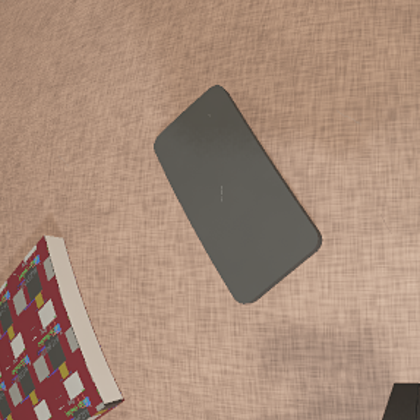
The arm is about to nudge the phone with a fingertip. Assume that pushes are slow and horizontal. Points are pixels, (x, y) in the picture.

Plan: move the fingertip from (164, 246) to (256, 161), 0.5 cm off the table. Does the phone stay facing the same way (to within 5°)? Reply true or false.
true
